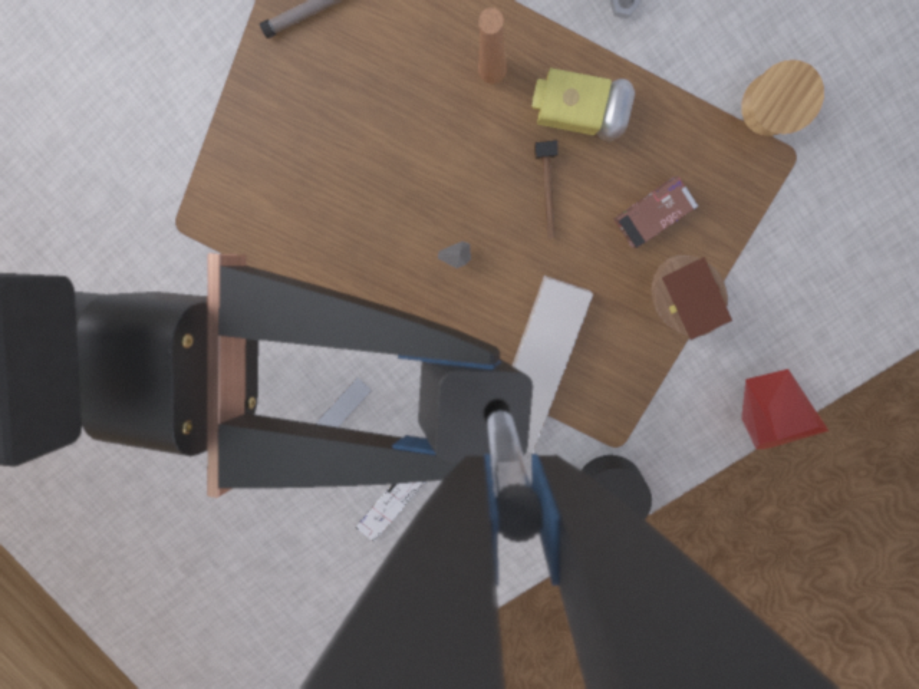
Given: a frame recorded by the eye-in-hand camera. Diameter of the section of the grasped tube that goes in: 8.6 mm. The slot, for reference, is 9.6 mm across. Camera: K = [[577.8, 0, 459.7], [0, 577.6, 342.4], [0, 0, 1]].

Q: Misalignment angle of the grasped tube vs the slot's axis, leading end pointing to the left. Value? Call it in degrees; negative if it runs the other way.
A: -15

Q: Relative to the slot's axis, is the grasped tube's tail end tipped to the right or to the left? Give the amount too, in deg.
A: Left, 15 deg

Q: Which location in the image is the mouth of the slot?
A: (497,412)

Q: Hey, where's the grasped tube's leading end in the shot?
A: (500,423)

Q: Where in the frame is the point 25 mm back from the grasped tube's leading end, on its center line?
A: (505,447)

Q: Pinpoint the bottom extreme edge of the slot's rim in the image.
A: (497,425)

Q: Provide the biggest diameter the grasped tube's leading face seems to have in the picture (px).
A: 23 px

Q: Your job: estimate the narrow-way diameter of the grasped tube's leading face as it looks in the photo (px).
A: 22 px

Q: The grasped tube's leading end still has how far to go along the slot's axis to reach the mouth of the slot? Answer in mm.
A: 12 mm

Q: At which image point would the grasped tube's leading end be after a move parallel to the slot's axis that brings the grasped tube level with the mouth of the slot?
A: (490,413)
